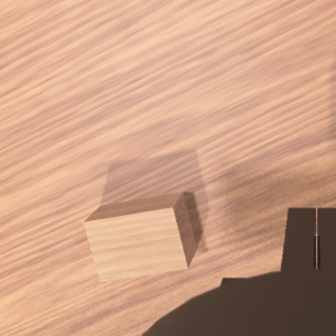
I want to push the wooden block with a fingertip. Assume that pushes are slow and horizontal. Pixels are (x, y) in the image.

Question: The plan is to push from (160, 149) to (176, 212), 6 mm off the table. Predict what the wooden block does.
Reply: It slides, and turns clockwise by about 35° (seen from above).
